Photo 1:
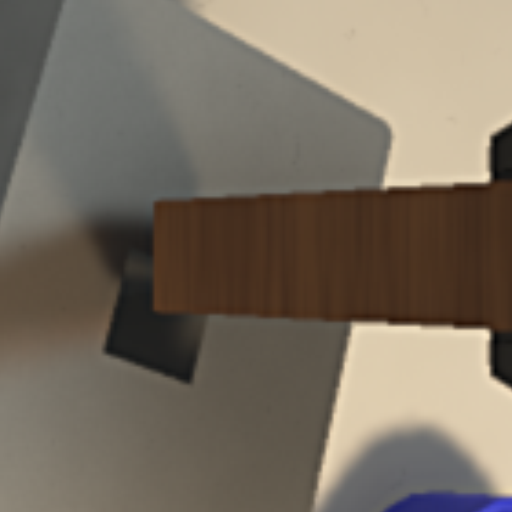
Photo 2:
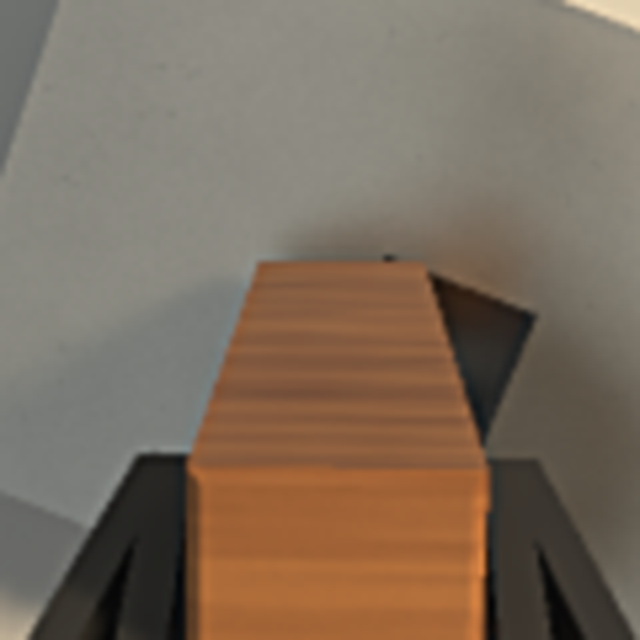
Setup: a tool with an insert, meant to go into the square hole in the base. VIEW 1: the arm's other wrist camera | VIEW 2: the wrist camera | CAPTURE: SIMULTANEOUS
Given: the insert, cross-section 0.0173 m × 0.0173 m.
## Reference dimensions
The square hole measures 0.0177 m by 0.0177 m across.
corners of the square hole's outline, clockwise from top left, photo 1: (130,247), (216,283), (191,385), (102,352)
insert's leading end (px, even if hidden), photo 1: (196,255)
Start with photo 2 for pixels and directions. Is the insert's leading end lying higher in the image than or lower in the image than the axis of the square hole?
higher
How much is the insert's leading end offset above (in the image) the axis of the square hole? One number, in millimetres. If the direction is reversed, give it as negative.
+2.6
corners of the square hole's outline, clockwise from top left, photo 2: (384,254), (538,314), (475,465), (325,405)
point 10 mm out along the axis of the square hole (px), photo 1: (197,313)
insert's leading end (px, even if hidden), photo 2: (339,342)
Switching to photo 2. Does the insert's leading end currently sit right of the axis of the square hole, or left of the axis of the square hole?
left
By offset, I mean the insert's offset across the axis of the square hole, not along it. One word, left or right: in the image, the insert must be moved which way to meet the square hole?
right
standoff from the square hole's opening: 7.0 mm
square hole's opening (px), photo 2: (430,360)
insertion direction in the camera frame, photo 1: [-0.66, 0.08, 0.75]
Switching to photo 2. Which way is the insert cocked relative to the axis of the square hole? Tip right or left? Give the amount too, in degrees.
4.9° left
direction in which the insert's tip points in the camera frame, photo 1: [-0.64, 0.00, 0.77]
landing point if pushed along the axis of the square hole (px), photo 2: (344,335)
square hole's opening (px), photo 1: (161,317)
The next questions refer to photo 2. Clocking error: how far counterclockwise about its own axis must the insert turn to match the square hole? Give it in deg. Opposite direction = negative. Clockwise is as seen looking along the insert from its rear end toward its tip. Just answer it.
-20.1
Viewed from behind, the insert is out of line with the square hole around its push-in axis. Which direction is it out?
Counterclockwise
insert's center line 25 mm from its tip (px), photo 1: (291,255)
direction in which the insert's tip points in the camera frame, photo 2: [0.08, -0.27, 0.96]
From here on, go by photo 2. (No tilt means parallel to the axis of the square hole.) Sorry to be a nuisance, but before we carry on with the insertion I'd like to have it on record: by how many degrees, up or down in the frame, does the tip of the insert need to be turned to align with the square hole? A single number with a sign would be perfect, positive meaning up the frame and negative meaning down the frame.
-1.8°
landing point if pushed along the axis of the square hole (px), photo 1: (171,259)
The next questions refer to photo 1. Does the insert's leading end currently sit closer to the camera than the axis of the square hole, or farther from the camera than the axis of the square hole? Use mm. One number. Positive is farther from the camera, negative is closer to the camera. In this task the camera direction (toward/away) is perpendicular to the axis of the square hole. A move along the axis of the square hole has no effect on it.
+3.4
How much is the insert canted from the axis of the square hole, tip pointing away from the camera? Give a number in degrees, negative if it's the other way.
+2.2
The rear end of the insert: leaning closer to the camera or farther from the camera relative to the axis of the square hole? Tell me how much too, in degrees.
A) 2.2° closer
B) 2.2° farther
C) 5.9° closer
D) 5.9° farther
A
